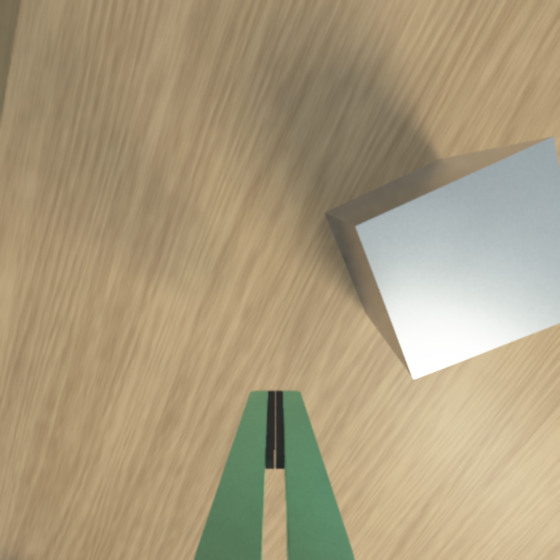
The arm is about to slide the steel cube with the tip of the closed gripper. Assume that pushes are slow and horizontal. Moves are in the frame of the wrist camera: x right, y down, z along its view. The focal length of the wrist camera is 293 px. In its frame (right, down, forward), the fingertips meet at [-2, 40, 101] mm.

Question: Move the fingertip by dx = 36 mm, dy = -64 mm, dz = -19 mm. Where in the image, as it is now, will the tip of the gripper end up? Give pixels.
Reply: [400, 194]

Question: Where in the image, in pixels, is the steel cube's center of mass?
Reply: [428, 253]

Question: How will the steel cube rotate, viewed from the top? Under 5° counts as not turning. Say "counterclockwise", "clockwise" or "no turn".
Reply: clockwise

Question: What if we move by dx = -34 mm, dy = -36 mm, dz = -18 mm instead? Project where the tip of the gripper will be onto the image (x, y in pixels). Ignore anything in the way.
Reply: [156, 294]

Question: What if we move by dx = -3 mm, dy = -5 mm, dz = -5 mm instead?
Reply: [265, 384]

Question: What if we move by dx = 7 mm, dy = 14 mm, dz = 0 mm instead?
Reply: [295, 435]

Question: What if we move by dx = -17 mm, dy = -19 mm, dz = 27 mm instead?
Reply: [237, 326]
